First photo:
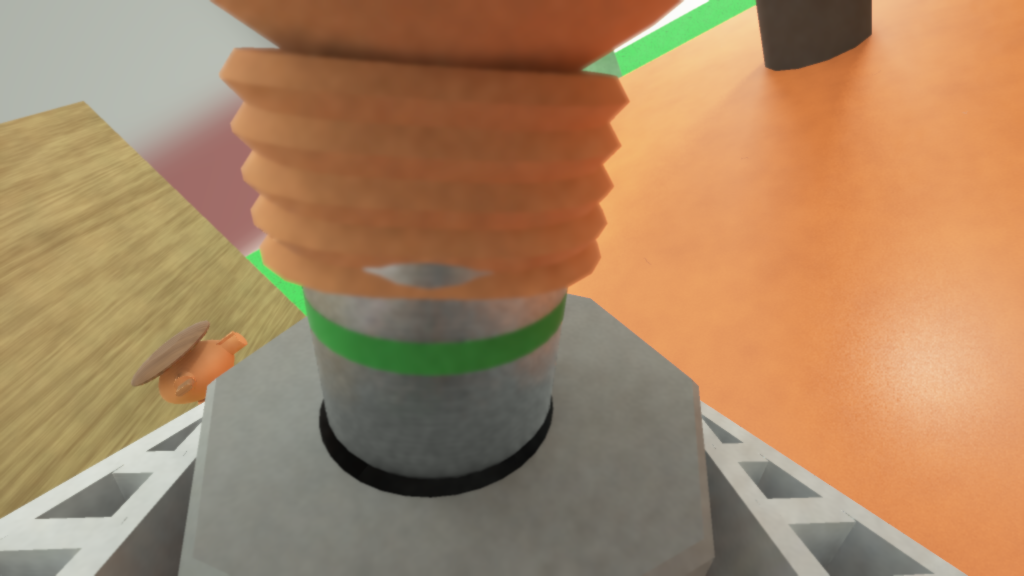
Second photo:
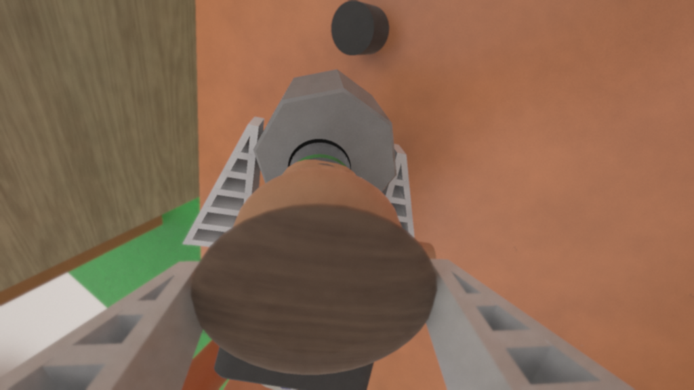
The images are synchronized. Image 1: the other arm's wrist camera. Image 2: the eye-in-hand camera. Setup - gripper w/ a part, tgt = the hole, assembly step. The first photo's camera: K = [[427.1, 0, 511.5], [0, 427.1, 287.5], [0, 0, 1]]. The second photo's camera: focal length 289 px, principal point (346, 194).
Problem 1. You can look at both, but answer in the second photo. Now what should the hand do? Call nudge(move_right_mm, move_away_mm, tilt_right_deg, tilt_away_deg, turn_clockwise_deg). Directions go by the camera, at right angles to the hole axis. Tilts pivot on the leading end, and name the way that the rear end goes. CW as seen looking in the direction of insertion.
nudge(-0.2, -0.2, 0, 0, 0)
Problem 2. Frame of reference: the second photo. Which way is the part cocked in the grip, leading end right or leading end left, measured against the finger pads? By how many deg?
0°
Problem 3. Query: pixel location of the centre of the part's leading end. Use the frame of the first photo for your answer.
(443, 390)
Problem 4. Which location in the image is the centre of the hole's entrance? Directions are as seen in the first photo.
(441, 395)
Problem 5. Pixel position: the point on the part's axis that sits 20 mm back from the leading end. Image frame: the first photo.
(441, 249)
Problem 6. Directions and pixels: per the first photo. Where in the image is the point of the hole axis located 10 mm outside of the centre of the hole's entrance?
(440, 332)
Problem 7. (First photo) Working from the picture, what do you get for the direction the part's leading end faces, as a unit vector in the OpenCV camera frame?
[-0.07, 0.88, 0.48]
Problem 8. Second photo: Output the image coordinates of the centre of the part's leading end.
(320, 170)
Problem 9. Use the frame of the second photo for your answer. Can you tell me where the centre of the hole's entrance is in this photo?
(319, 168)
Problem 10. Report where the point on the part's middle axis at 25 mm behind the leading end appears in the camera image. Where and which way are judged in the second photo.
(319, 197)
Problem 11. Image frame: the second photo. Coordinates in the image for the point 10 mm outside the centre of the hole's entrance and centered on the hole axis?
(319, 178)
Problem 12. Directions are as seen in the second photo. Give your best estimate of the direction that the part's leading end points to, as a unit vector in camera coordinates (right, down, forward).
[-0.07, -0.51, 0.86]
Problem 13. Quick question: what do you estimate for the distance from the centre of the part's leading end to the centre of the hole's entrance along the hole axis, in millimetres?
1
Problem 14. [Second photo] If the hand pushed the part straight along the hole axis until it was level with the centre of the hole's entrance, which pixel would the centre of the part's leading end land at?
(320, 169)
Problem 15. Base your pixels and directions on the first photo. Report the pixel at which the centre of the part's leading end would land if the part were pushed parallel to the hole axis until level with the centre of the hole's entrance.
(443, 396)
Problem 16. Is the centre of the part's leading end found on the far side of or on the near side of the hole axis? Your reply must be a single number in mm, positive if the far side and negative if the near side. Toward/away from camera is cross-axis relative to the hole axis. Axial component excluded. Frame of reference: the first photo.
0
